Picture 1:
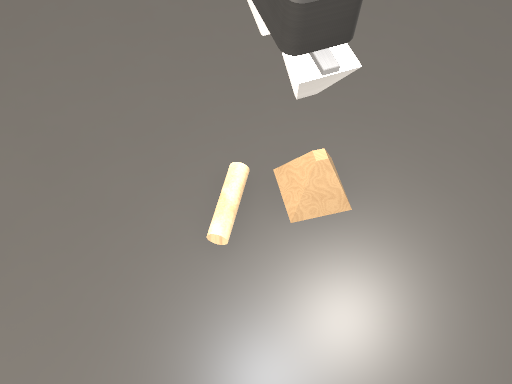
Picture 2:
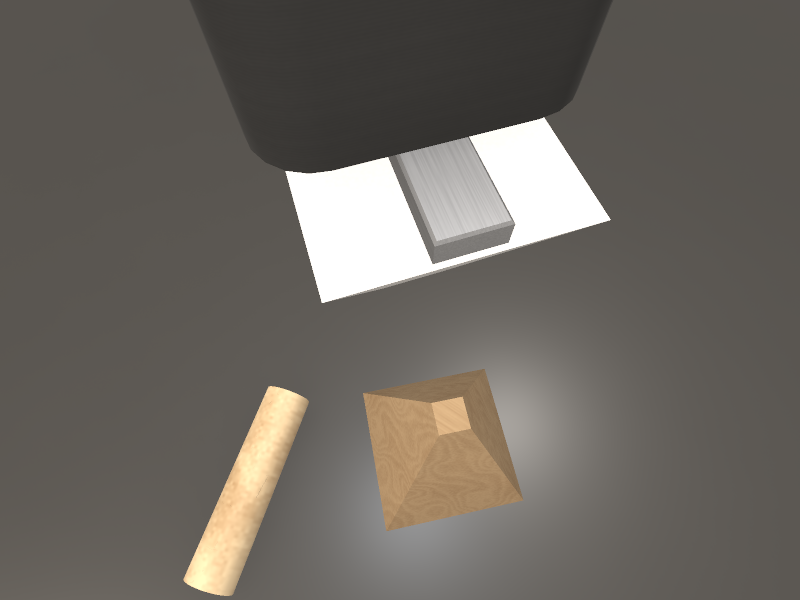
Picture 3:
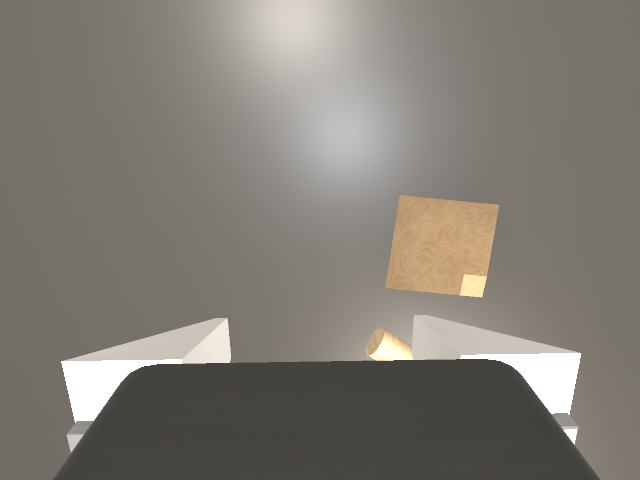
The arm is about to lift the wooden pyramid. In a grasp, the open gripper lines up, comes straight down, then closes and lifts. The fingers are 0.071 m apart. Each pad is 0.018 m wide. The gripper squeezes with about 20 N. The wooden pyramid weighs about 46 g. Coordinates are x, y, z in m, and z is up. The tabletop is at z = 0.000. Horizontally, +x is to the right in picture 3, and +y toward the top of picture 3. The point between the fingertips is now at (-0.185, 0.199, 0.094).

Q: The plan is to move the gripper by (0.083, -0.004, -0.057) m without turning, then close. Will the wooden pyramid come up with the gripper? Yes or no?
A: Yes
